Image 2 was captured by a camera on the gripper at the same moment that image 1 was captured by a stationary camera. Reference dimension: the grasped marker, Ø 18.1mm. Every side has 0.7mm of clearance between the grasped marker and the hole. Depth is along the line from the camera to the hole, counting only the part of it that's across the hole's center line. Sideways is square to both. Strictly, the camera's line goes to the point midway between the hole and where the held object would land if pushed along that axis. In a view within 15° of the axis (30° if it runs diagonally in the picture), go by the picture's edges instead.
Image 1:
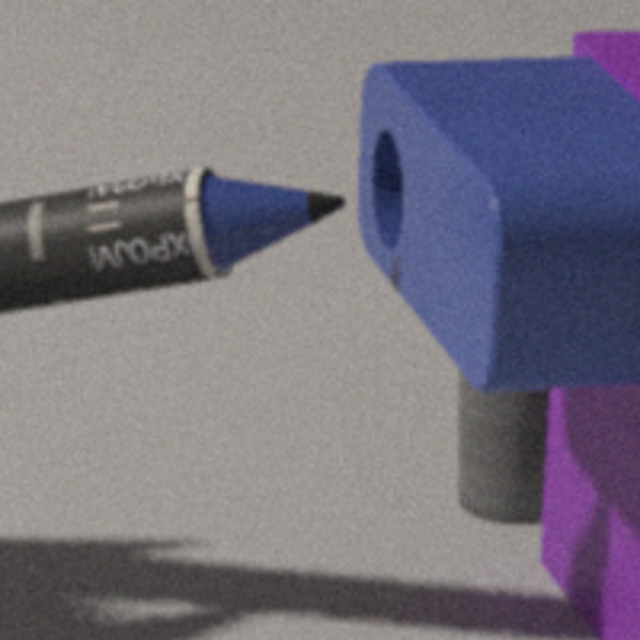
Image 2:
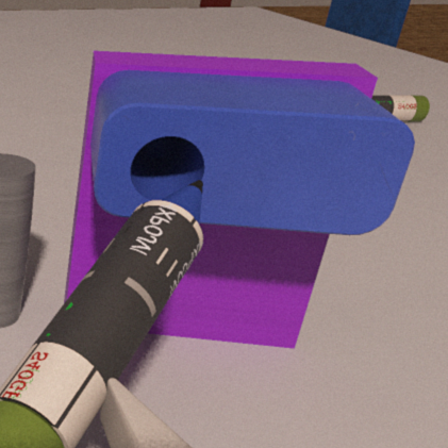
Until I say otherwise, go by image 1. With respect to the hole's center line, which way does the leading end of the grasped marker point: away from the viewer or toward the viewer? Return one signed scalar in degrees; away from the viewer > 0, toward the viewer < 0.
-31
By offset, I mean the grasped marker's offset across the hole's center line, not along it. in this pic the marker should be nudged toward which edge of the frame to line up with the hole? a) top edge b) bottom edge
a
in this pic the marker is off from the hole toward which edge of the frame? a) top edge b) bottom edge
b
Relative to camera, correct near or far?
Far
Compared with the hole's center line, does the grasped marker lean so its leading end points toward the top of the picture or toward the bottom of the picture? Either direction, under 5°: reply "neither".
up
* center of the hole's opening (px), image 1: (387, 189)
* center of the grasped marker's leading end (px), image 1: (344, 201)
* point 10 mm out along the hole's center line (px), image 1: (329, 192)
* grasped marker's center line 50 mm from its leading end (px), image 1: (58, 249)
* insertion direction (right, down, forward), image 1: [0.95, -0.10, 0.29]
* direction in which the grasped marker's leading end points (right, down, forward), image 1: [0.96, -0.11, -0.25]
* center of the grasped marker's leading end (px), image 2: (199, 182)
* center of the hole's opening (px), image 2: (167, 170)
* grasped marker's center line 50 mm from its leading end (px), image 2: (115, 303)
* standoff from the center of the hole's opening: 0.93 cm
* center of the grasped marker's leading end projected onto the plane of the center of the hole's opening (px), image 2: (194, 169)
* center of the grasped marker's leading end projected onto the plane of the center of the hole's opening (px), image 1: (399, 199)
